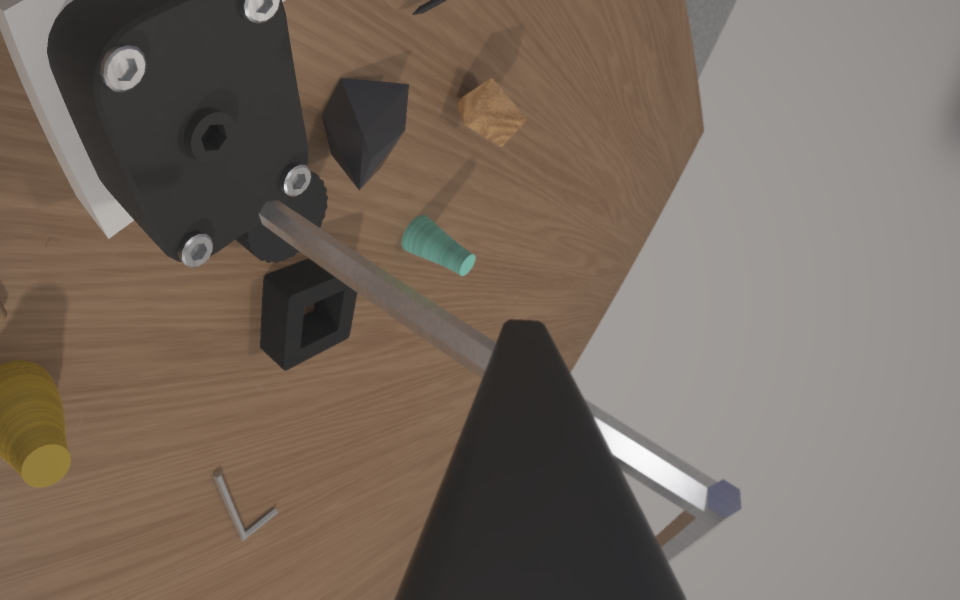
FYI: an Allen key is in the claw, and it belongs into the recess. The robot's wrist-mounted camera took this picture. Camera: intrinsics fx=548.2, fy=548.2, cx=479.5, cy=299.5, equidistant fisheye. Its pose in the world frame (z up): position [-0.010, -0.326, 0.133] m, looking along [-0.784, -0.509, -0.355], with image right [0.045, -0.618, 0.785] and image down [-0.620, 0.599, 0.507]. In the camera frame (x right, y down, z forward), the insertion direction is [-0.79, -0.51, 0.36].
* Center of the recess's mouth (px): [214, 137]
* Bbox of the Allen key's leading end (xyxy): [258, 199, 279, 223]
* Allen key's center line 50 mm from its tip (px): [551, 401]
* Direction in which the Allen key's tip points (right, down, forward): [-0.79, -0.48, 0.38]
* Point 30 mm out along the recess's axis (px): [331, 216]
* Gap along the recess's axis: 14.8 mm
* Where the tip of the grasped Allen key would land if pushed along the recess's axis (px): [219, 175]

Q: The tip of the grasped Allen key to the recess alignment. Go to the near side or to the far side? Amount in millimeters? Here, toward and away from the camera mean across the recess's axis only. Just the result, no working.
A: Near side, 5.6 mm

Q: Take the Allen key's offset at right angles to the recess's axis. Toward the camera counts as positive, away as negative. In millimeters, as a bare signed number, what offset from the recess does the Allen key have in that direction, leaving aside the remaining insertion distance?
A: -5.6

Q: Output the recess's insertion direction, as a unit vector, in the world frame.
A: [0.00, 0.00, -1.00]

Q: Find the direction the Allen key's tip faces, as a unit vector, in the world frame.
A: [-0.04, 0.00, -1.00]

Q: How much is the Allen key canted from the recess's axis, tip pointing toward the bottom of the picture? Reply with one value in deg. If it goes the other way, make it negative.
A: 1

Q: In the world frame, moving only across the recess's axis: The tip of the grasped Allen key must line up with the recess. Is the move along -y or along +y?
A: -y

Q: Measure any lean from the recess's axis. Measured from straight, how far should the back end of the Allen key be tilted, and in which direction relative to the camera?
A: 2°, away from the camera

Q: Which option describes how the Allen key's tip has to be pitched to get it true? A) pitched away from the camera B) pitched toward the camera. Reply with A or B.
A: B

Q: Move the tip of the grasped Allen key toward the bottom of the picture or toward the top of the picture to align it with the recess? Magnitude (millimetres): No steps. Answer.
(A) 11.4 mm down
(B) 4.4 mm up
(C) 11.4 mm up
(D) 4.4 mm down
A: B
